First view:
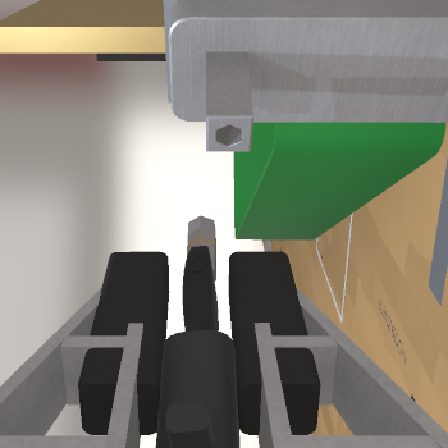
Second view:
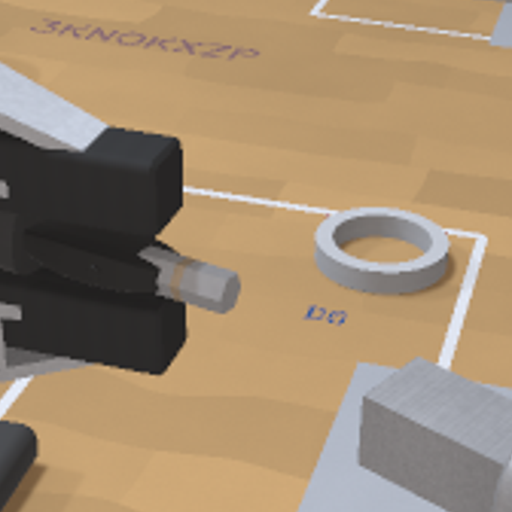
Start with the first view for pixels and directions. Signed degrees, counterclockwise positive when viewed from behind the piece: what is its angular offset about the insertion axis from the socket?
+7
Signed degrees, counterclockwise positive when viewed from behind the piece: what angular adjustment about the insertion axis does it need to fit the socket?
-7
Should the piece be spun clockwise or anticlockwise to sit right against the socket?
clockwise
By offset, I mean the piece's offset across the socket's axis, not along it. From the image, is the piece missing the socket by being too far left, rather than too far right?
Yes
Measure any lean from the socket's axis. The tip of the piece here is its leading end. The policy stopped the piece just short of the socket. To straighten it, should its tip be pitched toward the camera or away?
Its tip should be pitched toward the camera.
